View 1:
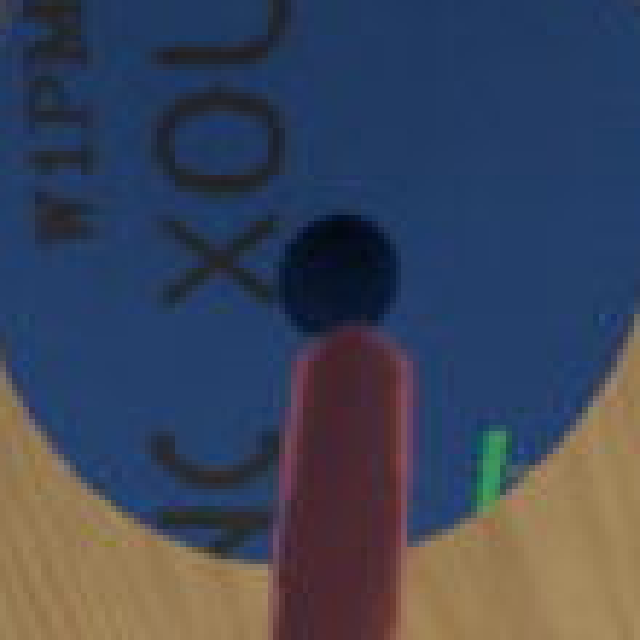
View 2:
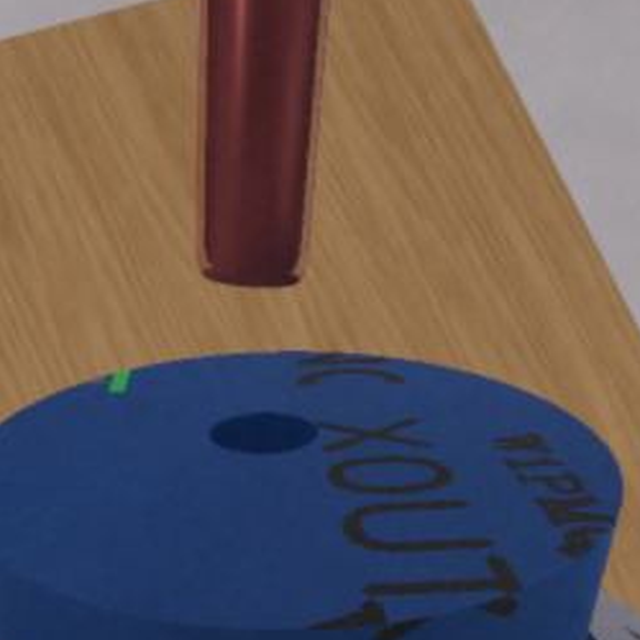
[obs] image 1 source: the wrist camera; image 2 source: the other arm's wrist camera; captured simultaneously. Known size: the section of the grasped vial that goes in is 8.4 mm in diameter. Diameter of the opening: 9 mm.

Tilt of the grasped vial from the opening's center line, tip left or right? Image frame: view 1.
right

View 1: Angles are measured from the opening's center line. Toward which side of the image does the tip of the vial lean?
Right

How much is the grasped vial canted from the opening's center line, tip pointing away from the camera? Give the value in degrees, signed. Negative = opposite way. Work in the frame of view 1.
1

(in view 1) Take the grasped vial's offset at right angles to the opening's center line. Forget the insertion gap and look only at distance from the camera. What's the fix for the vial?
Move it toward the camera.

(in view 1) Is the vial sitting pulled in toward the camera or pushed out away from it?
Pushed out away from the camera, 1.4 mm.
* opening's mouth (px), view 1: x=338, y=280
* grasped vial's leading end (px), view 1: x=352, y=379
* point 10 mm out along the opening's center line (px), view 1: x=343, y=347
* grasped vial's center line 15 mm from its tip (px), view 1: x=344, y=493
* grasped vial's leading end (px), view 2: x=251, y=276
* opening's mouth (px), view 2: x=263, y=432
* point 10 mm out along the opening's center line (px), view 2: x=260, y=305
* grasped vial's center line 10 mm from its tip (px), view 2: x=258, y=120
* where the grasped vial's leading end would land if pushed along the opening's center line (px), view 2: x=255, y=426
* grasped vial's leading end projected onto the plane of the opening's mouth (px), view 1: x=345, y=299
